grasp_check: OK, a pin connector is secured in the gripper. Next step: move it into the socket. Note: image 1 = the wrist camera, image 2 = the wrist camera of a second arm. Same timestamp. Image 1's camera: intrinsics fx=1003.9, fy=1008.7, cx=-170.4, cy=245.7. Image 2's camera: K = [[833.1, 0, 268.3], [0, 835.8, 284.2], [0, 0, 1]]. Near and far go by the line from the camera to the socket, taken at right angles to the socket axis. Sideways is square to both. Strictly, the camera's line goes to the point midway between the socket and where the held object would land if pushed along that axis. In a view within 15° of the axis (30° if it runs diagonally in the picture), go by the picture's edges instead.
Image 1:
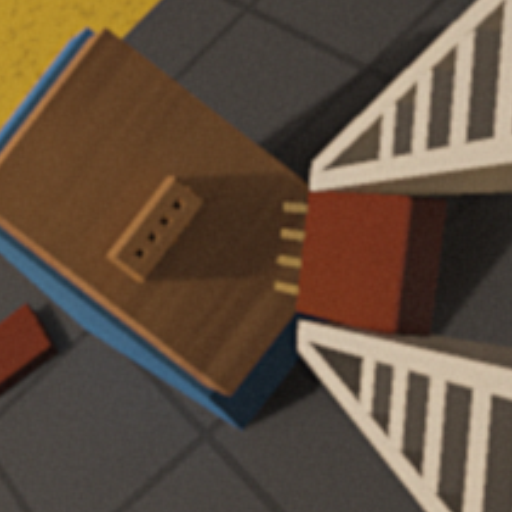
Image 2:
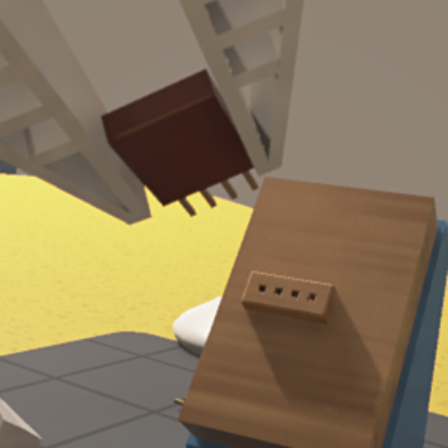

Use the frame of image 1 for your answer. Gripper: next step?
Swing the pin connector's back end 4.0 degrees toward the top of the picture and 5.5 degrees toward the viewer, pivoting on its tip. Twist it 33.5 degrees clockwise, as seen from its back end. Move the pin connector 2.3 mm toward the top of the picture and 3.5 mm toward the viewer. Then push it straight in.
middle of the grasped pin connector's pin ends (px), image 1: (283, 246)
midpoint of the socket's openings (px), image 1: (159, 229)
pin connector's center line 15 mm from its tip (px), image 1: (352, 257)
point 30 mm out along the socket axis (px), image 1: (228, 228)
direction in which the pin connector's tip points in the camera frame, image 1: [-0.10, -0.09, 0.99]
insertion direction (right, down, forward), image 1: [0.00, -0.01, 1.00]
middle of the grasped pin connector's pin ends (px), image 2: (224, 200)
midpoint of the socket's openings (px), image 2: (286, 292)
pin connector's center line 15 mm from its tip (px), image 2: (189, 151)
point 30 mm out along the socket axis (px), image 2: (246, 210)
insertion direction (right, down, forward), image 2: [0.24, 0.46, 0.85]
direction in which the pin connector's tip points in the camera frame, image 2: [0.27, 0.36, 0.89]
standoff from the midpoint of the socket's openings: 39.7 mm
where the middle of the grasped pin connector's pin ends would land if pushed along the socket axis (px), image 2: (281, 311)
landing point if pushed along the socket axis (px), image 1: (179, 243)
